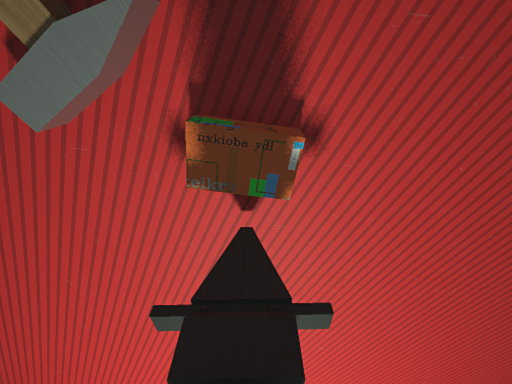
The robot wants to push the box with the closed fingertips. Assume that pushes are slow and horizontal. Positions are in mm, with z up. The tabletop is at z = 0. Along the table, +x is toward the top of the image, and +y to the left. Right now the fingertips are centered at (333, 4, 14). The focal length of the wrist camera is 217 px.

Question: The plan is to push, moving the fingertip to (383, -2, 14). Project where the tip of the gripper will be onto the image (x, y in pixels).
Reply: (254, 169)

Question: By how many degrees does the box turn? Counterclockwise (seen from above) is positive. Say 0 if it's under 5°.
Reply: 15
